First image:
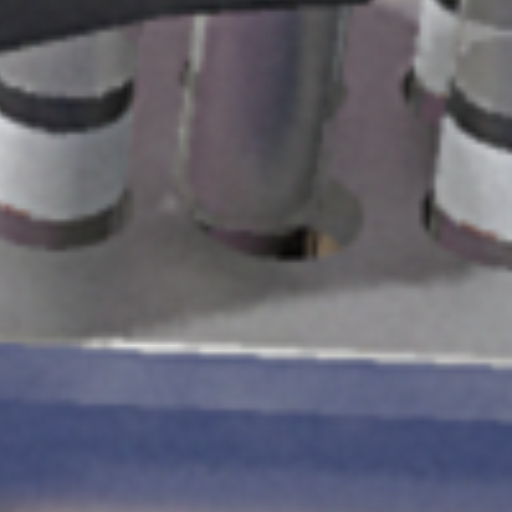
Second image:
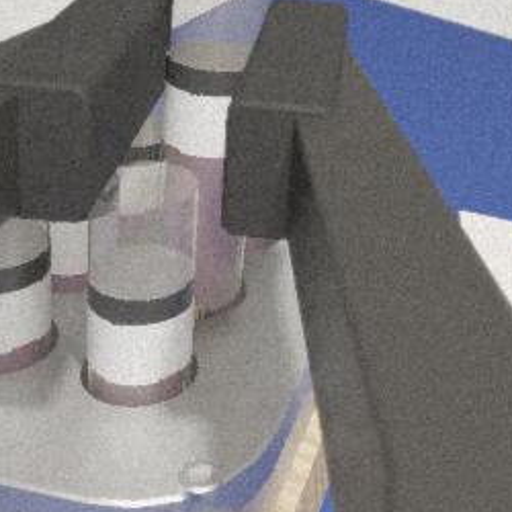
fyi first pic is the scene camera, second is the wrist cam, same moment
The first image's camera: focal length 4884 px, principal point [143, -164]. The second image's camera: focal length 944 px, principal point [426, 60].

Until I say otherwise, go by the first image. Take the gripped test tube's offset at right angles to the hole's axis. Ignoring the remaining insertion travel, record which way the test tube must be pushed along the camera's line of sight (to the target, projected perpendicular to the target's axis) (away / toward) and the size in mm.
Away, 1 mm
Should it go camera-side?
No.
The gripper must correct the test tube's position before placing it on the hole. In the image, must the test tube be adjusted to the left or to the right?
To the right
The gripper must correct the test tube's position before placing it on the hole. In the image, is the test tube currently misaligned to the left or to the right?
To the left
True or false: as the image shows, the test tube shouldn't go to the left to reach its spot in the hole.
True
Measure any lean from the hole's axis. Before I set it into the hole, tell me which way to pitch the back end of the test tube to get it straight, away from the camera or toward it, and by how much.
Away from the camera by 2°
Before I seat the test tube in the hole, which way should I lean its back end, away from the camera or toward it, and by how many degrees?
Away from the camera, by 2 degrees.
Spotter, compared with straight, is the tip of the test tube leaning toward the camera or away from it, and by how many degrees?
Away from the camera, 2°
